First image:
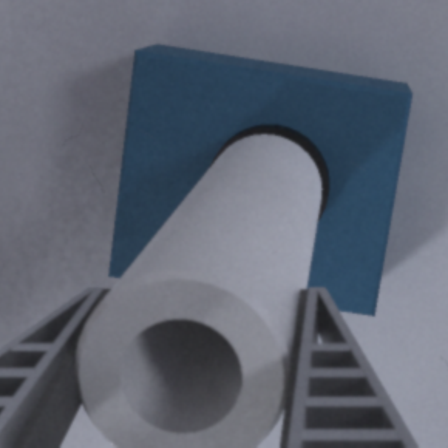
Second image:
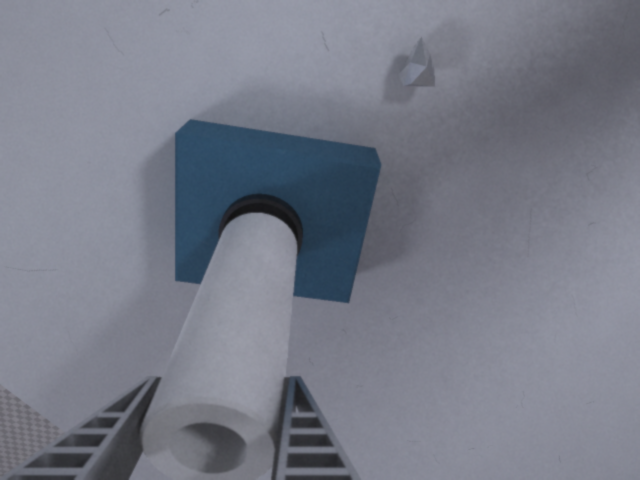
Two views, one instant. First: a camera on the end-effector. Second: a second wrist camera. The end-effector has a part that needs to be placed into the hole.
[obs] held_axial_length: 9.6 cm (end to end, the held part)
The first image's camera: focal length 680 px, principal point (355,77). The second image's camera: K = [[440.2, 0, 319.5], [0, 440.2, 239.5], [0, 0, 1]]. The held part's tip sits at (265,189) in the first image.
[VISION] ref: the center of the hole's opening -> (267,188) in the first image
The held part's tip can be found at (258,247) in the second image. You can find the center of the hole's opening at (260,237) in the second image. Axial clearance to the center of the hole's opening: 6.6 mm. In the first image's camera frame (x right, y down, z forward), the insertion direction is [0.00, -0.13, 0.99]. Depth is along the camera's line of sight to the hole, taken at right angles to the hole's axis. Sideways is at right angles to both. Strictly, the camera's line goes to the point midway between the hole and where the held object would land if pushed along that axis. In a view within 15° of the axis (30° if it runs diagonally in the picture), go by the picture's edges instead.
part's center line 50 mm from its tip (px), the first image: (235,257)
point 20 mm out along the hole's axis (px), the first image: (258,209)
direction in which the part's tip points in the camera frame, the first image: [0.00, -0.13, 0.99]
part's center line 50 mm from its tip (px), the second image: (240,322)
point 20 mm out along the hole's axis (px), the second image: (254,261)
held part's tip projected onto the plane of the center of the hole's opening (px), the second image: (260,240)
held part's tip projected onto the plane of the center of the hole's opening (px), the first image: (268,183)
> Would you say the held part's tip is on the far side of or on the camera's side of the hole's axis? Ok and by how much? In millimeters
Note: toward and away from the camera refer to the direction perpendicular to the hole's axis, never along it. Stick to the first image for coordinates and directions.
camera's side, 1.3 mm
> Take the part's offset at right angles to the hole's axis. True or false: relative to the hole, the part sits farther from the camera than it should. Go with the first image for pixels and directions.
False
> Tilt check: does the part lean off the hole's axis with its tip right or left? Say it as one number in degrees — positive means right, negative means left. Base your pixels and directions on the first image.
0
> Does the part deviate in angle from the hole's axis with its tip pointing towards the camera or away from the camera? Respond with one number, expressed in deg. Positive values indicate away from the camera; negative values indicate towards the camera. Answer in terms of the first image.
0
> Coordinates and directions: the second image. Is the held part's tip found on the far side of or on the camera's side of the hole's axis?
far side
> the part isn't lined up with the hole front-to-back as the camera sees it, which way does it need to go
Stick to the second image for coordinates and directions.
forward, toward the camera
